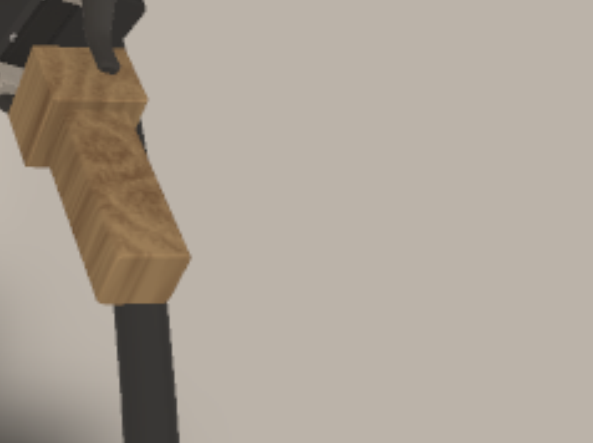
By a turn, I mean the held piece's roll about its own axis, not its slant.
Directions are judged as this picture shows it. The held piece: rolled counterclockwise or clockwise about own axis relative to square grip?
counterclockwise
